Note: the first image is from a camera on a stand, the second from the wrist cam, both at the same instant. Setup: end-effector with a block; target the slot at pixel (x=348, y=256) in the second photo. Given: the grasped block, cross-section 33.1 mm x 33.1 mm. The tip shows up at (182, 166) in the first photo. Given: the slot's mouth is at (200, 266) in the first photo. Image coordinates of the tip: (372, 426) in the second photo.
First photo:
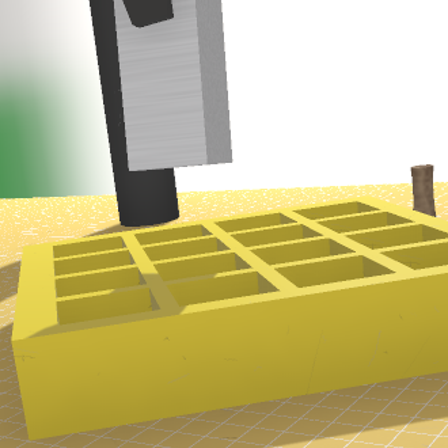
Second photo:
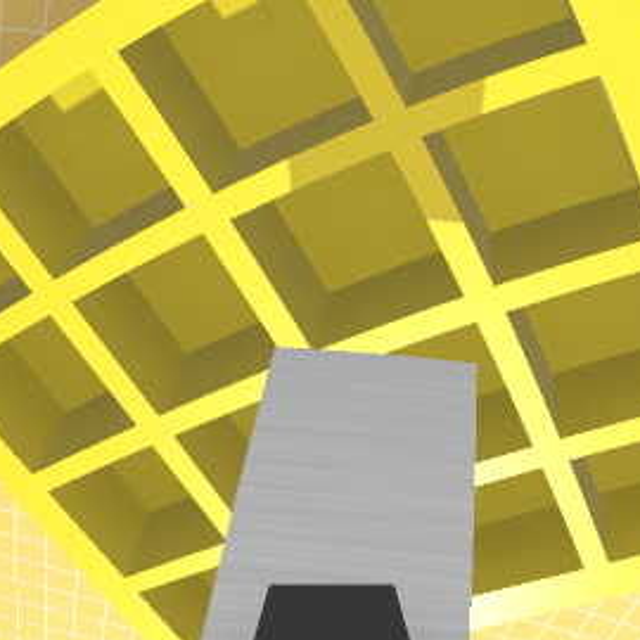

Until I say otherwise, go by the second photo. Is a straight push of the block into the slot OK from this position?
No. Tilt the block's rear end 6 degrees towards the camera, pivoting on its tip. Twist it 28 degrees counterclockwise, as seen from its rear end. Shift the block 10 mm left and 14 mm towards the camera. Then push it straight in.

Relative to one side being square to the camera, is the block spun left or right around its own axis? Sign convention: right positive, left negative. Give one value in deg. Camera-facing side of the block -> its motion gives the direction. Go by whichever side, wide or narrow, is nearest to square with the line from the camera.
-4
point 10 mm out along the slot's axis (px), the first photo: (197, 241)
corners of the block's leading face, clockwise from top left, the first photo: (128, 171), (207, 164), (232, 162), (159, 169)
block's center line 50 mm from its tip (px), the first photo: (172, 39)
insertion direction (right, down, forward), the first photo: [0.13, 0.95, 0.27]
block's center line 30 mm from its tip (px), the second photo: (355, 555)
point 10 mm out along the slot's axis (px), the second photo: (343, 277)
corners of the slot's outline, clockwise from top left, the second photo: (229, 219), (389, 149), (464, 296), (313, 352)
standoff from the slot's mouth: 38 mm
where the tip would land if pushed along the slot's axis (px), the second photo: (387, 321)
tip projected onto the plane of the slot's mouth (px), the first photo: (192, 258)
